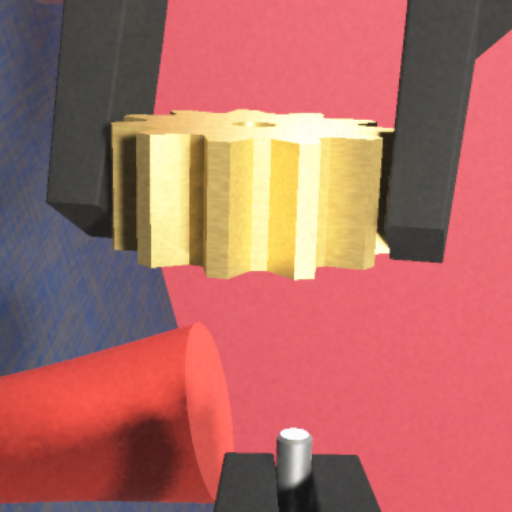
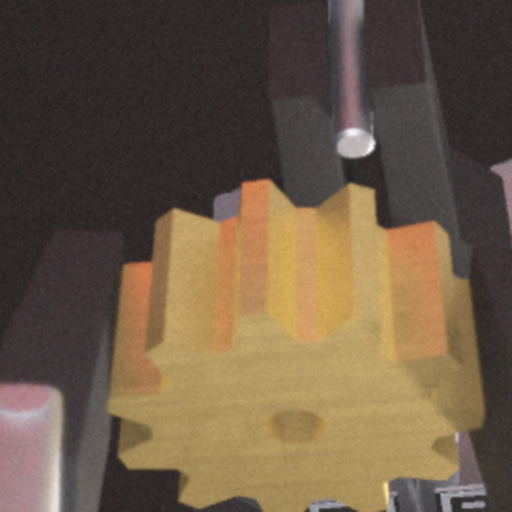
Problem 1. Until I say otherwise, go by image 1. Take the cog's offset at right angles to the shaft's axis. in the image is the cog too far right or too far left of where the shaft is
too far left

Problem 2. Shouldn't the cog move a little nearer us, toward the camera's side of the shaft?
Yes

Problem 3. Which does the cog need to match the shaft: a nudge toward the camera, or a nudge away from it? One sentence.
It needs a nudge toward the camera.
